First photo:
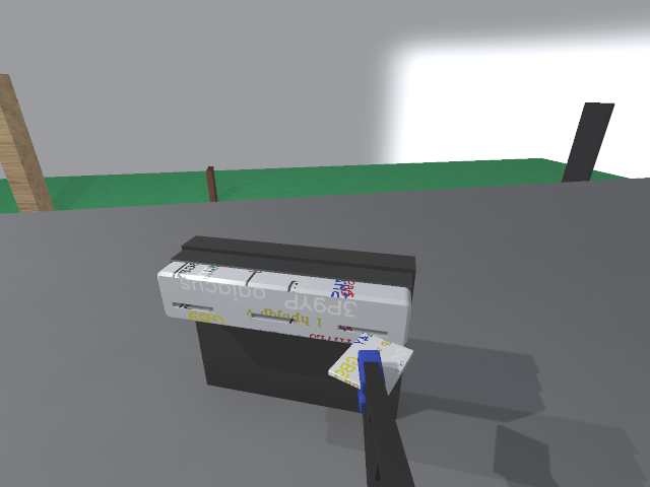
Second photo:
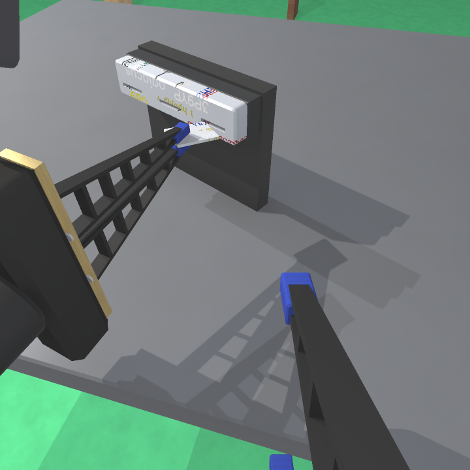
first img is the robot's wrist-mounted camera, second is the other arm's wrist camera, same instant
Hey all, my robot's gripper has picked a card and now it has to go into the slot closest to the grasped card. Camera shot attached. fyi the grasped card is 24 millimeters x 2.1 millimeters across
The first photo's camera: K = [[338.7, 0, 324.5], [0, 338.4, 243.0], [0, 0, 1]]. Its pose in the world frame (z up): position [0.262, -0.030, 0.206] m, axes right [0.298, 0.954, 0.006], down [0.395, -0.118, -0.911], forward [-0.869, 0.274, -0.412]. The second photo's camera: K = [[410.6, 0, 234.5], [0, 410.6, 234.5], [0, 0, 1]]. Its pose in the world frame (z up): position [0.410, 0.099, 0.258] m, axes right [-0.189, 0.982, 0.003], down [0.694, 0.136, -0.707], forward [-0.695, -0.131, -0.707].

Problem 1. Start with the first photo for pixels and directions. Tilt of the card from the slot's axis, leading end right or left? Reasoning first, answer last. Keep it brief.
Leading end at (387, 342)
30 mm back along its center line: (357, 382)
If it were straight, that would be at (384, 395)
The difference has a component of 27.8 px left
At about 2.7 px/mm, that's 27.8 / 2.7 = 10.3 mm
Its back end leans asin(10.3 / 30) = 20° that way, so its leading end points right
So: right
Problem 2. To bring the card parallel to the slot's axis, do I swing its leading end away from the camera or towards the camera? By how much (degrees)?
towards, 5°
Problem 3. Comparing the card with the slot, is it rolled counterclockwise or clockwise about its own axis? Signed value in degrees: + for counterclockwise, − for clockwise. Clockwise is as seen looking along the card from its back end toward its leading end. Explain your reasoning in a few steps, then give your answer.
Across its leading end, its midline runs from (363, 333) to (413, 352)
Matched to the slot, that would run from (363, 333) to (413, 352)
So it's rolled about 0°
So: 0
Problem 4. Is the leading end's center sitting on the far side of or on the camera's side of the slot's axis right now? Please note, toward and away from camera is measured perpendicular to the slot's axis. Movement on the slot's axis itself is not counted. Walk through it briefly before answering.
The first photo: leading end at (387, 342), slot at (362, 331)
The second photo: leading end at (211, 130), slot at (212, 125)
Let g be the gap along the axis, d the offset away from the first photo's camera, and s the offset to the right in the first photo
s ≈ 12.4 mm
In the first photo it looks 2.7 mm out along the axis: 0.63 g + 0.78 d - 0.04 s = 2.7
In the second photo it looks 2.7 mm across the axis (down is positive): 0.75 d + 0.66 s = 2.7
Solving: g = 14.1 mm, d = -7.3 mm
So: camera's side
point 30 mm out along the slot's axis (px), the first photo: (354, 375)
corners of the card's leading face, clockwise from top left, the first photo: (363, 331), (413, 350), (413, 354), (363, 335)
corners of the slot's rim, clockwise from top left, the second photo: (200, 117), (224, 128), (224, 132), (201, 121)
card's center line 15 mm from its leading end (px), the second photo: (192, 133)
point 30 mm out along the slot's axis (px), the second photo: (184, 141)
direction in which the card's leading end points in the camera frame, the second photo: [0.86, -0.29, 0.41]
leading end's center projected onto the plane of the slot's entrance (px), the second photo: (224, 122)
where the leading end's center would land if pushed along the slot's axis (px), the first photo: (388, 323)
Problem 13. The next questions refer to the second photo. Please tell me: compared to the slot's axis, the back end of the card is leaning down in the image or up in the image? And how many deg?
up, 17°
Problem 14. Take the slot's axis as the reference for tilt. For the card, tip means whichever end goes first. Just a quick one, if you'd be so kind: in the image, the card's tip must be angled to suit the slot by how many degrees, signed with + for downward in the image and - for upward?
-17°
